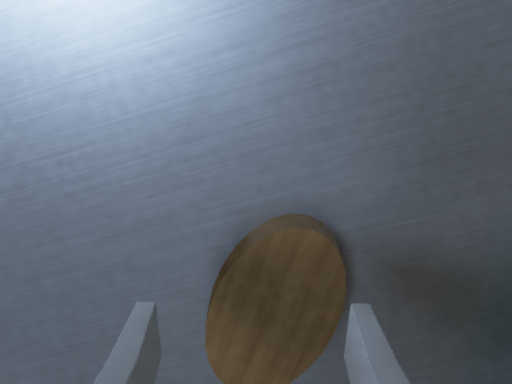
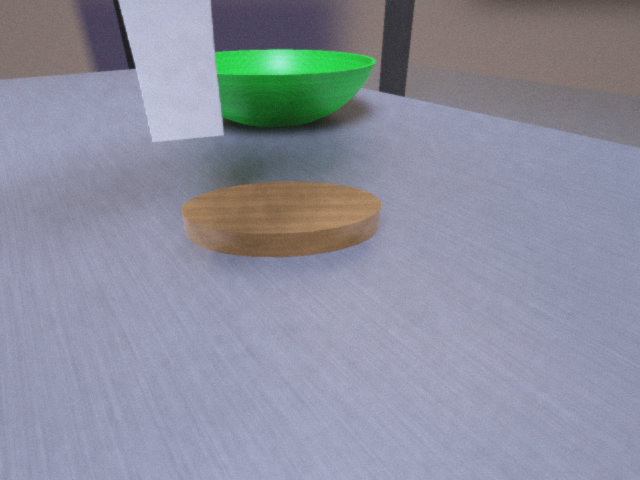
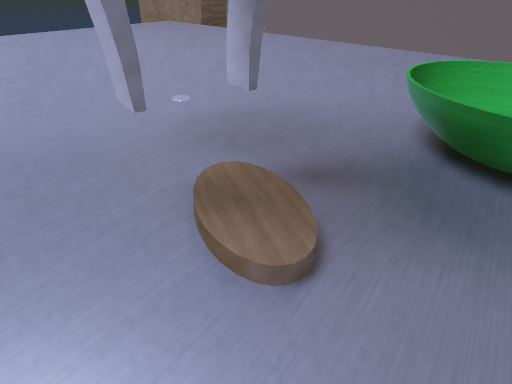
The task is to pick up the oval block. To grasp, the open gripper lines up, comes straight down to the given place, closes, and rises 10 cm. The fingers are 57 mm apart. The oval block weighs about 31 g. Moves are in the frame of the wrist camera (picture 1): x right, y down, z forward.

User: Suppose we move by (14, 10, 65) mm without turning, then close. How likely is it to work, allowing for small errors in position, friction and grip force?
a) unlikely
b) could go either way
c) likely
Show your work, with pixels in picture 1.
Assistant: Open fingertips: (222, 306) and (348, 307)
Their height above the table: 6 mm
Way in: a finger hits the oval block at (220, 297).
Answer: a
